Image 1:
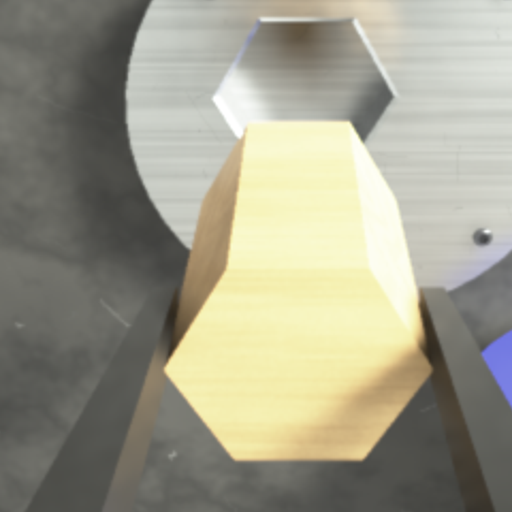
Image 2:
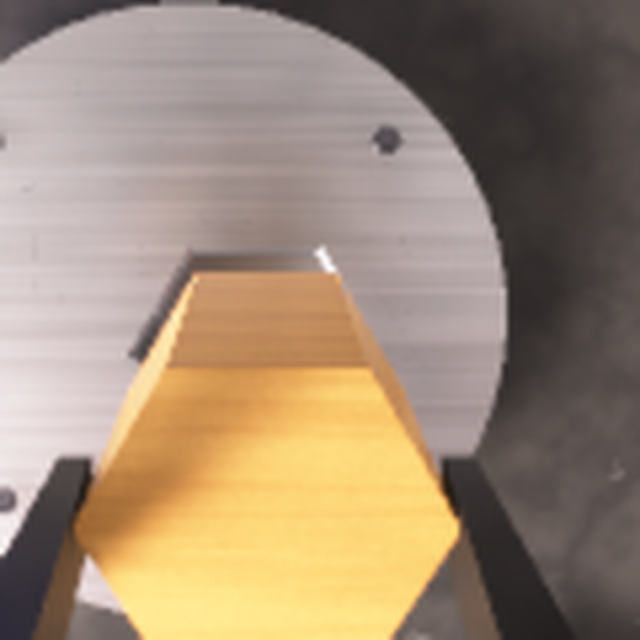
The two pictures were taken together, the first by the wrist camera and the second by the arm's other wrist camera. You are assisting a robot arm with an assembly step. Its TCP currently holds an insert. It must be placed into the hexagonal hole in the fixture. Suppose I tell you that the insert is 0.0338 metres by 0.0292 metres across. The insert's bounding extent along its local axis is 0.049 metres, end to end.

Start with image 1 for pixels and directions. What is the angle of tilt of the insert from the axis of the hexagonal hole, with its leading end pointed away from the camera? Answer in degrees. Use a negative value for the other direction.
0.0
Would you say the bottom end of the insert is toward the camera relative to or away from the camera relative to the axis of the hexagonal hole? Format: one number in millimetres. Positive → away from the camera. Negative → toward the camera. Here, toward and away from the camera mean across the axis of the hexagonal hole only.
5.2
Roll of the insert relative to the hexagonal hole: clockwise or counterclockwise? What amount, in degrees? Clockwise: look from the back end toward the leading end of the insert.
0.0°
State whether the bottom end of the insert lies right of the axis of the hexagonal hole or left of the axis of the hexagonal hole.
left
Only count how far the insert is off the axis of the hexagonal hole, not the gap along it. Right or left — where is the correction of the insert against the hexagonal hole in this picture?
Right
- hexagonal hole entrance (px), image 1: [306, 97]
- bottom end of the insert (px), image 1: [298, 200]
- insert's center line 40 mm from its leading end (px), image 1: [298, 330]
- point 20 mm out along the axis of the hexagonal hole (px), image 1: [307, 132]
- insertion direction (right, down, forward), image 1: [0.00, -0.43, 0.90]
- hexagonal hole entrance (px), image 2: [255, 358]
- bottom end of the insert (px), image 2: [266, 390]
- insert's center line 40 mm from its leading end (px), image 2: [266, 498]
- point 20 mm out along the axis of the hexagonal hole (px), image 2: [254, 391]
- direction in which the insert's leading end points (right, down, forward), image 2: [0.00, -0.20, 0.98]
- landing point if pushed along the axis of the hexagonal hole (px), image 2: [266, 324]
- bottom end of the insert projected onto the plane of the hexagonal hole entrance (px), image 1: [298, 120]
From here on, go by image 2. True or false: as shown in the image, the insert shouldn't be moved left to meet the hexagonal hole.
False
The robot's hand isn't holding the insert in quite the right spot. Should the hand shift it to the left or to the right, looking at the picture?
It should shift it to the left.
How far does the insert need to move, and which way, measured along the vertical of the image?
5.2 mm toward the bottom
